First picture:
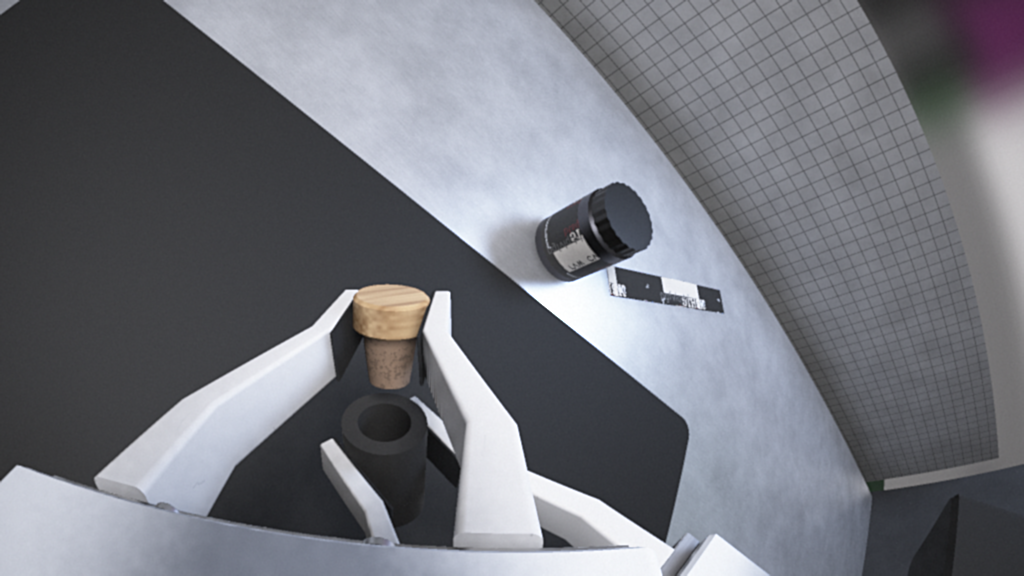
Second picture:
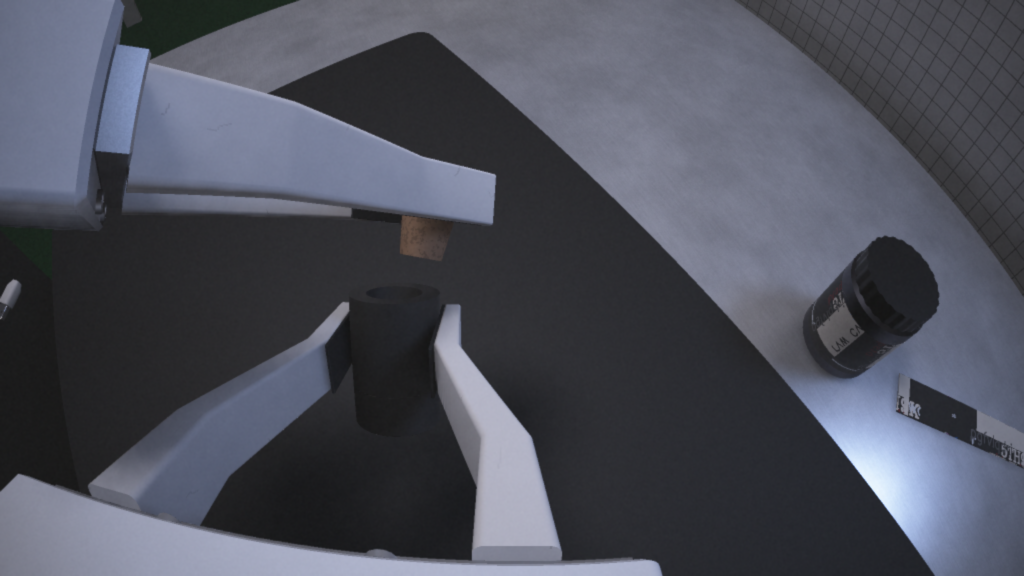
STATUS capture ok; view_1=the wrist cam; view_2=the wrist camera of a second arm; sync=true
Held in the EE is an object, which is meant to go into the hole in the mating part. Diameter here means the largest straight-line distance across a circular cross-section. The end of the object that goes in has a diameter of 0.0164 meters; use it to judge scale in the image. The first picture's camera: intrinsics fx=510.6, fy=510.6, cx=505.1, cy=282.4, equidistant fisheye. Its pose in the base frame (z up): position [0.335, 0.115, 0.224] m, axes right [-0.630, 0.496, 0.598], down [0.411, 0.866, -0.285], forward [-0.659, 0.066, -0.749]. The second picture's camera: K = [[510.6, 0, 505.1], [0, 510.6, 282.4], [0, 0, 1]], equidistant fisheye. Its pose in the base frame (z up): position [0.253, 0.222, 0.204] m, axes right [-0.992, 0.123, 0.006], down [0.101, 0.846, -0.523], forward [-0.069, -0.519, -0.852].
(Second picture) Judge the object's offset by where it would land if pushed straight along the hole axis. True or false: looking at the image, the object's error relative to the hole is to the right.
True

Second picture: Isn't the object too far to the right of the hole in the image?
Yes

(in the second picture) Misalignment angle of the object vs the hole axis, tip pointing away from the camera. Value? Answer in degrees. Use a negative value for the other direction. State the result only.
-9

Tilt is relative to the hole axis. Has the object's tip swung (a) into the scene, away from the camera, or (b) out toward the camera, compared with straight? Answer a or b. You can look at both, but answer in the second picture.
b

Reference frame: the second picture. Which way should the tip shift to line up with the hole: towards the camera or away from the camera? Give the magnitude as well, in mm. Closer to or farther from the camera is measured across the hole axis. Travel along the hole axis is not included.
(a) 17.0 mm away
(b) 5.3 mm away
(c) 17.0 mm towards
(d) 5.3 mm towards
d

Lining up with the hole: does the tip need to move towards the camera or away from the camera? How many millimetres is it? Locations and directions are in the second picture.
5.3 mm towards

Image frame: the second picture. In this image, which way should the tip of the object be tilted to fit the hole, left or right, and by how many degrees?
Right, 11 degrees

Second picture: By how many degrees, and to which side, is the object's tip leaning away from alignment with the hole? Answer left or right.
11 degrees, left

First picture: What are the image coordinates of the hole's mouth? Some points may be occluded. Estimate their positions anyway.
[384, 422]

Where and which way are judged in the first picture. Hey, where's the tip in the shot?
[389, 379]

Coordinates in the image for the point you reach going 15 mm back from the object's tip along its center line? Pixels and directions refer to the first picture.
[390, 335]

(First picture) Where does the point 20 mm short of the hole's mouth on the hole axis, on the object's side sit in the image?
[383, 373]

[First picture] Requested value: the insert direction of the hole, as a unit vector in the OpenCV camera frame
[-0.13, 0.86, 0.49]

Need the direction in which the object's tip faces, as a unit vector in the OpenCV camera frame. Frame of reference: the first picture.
[-0.10, 0.96, 0.27]

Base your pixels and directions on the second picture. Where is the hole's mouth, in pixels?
[394, 292]

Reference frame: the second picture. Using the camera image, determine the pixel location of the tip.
[420, 257]

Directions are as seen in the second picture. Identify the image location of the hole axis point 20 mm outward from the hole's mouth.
[393, 225]

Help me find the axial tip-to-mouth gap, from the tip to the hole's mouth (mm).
9.6

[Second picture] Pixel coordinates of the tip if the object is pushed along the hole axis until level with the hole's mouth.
[420, 288]

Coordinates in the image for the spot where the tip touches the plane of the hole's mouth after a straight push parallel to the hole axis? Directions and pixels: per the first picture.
[389, 401]

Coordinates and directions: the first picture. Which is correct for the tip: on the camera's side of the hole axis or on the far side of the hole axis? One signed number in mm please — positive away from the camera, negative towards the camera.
+9.4

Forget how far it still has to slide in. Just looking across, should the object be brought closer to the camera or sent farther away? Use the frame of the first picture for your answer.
closer
